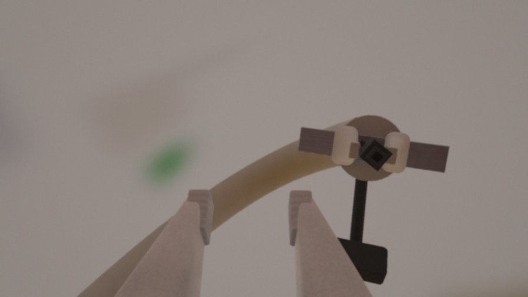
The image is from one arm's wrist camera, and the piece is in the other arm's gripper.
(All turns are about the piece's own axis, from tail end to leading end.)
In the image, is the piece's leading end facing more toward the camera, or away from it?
toward
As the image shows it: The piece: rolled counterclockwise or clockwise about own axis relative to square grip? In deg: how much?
clockwise, 31 degrees
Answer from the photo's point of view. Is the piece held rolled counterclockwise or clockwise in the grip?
clockwise
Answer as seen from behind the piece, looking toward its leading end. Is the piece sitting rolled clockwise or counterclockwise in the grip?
counterclockwise
